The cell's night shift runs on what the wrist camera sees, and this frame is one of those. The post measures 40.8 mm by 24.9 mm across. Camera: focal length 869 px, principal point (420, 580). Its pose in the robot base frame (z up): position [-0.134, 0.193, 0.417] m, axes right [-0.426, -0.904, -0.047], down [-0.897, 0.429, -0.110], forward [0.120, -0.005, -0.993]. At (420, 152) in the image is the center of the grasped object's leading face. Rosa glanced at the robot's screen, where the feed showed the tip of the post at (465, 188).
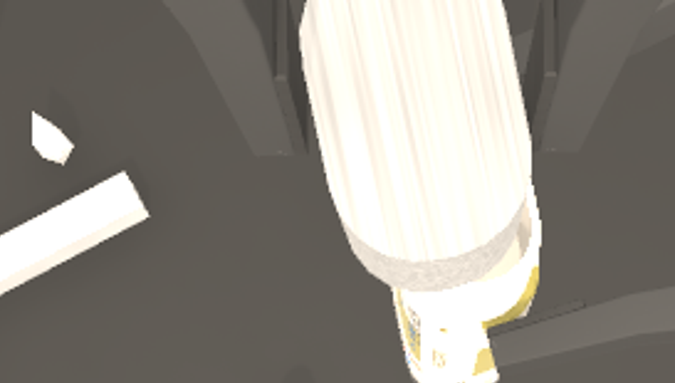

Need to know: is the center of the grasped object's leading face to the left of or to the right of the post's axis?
Left
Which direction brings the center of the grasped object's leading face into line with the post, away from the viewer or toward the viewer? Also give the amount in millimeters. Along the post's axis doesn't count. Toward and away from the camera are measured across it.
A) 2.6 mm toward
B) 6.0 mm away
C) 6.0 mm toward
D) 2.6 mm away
D
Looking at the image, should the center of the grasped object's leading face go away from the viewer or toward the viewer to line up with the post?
Away
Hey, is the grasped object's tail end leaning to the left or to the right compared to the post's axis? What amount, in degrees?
Left, 2°
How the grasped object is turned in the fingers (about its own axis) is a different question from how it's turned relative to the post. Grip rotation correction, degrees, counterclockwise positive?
-11°
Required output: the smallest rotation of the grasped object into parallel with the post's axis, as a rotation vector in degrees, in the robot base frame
[3, 2, 0]
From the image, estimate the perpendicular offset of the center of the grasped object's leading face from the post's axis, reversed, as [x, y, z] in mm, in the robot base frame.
[-1.7, -8.5, -0.1]
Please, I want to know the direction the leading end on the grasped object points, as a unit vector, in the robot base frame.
[0.17, -0.07, -0.98]
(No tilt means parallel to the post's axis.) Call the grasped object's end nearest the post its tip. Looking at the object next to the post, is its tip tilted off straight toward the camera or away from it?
Its tip is tilted off away from the camera.
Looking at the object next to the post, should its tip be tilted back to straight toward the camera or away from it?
Its tip should be tilted back toward the camera.
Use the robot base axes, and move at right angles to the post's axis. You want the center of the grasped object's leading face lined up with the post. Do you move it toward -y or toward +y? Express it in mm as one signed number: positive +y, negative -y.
-8.5
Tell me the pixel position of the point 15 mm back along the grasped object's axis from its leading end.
(416, 110)
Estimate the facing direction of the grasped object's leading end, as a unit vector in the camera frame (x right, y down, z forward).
[0.04, -0.07, 1.00]
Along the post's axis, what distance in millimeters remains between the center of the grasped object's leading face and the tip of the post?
18.4 mm
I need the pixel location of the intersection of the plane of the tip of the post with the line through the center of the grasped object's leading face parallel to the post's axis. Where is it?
(420, 199)
